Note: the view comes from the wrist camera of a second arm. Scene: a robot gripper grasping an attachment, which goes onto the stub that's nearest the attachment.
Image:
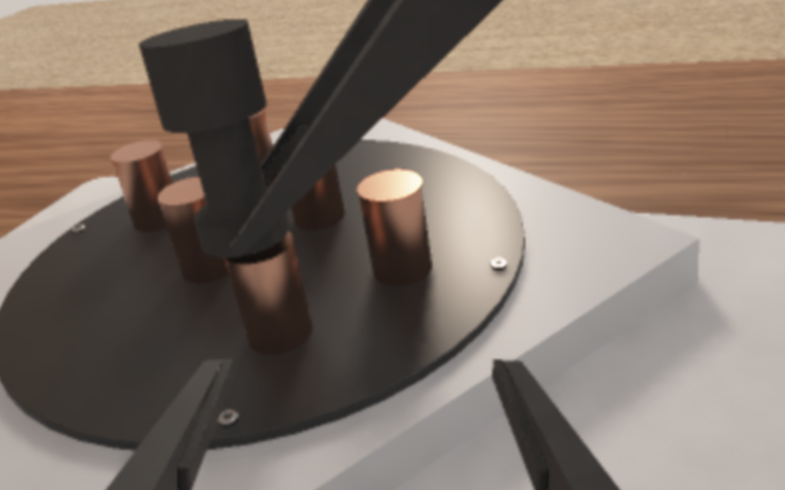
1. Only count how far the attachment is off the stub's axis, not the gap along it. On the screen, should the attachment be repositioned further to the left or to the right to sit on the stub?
It should be repositioned further to the right.
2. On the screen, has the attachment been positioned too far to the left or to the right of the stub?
It has been positioned too far to the left.
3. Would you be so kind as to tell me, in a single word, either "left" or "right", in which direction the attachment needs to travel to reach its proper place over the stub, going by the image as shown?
right
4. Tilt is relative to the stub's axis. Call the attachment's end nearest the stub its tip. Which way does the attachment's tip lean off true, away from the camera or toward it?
Toward
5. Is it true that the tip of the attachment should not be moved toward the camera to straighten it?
Yes
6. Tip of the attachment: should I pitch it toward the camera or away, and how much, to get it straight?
Away, 4°
